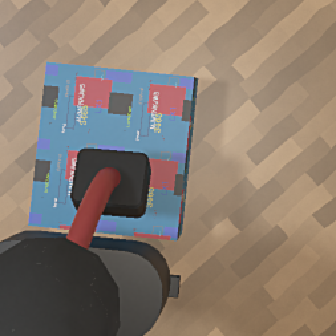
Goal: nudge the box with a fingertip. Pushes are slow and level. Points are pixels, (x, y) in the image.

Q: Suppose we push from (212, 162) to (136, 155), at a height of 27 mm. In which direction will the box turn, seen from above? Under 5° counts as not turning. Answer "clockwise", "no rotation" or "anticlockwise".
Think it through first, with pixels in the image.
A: In the image, it goes mostly left.
The center of mass is at (115, 149).
The push's line passes through the center of mass.
Pushing left, through the center of mass, slides it with almost no turn.
Answer: no rotation
